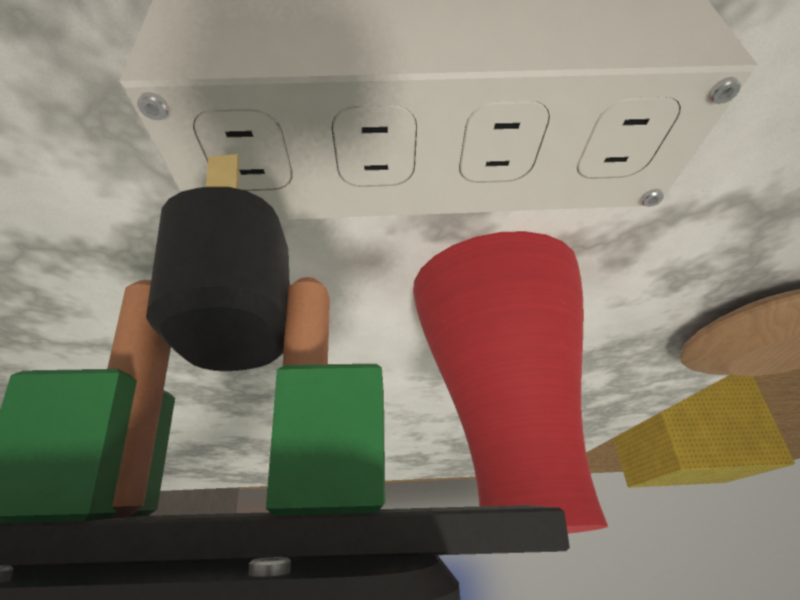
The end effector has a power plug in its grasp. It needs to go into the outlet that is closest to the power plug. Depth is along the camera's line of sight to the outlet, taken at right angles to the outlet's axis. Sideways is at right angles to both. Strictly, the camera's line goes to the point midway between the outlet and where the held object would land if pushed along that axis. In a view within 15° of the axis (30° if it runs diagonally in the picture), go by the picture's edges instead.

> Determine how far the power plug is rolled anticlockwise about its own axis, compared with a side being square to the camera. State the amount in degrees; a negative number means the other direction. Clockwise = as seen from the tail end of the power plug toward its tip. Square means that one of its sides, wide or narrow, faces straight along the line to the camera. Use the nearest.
18

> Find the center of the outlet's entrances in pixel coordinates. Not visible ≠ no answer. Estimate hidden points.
(246, 153)

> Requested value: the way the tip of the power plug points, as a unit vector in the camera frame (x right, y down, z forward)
[-0.15, -0.85, 0.50]

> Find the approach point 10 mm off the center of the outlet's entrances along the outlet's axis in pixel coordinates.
(241, 181)

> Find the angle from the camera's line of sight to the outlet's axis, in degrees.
43

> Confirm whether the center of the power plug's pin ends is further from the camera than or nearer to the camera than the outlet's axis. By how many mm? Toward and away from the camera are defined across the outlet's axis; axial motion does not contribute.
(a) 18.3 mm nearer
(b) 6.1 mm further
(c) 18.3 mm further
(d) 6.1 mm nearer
d

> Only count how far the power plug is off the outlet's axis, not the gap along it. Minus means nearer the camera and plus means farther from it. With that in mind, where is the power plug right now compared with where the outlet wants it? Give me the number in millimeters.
-6.1 mm

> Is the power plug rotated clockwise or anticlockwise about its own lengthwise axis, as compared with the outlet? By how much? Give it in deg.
0°

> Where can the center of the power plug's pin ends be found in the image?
(232, 177)

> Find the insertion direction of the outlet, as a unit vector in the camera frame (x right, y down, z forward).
[-0.06, -0.85, 0.52]

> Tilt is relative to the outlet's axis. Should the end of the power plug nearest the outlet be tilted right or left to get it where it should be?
right

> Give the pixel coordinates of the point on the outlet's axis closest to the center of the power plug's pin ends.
(239, 197)

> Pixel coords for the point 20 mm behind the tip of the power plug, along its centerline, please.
(229, 244)

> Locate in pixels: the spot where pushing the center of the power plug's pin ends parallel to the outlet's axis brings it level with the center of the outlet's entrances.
(240, 133)
